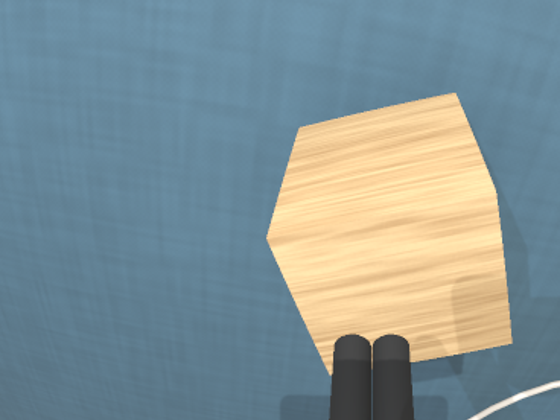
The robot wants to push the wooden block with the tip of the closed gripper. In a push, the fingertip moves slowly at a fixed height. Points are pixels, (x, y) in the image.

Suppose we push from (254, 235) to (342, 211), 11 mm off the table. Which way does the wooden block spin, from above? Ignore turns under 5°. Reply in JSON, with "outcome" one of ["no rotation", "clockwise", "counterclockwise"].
{"outcome": "no rotation"}

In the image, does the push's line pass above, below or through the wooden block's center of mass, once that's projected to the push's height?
Through it

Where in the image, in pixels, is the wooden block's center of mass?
(396, 225)
